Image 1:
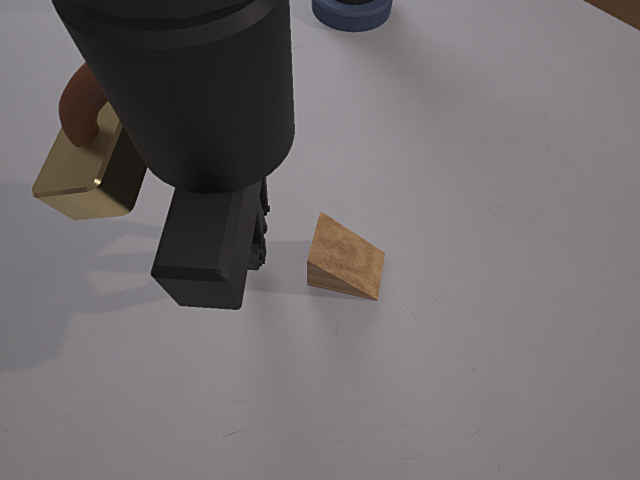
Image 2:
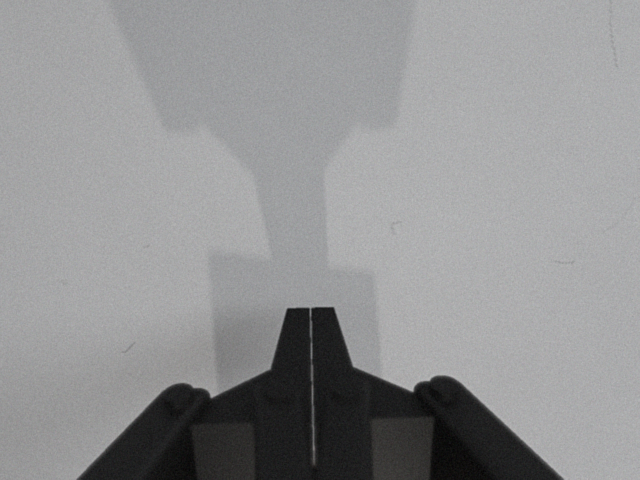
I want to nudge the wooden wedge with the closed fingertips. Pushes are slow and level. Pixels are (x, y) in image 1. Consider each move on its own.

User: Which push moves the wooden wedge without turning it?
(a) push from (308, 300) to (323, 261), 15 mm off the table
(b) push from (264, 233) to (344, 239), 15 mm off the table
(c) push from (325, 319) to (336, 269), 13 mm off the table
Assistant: (c)
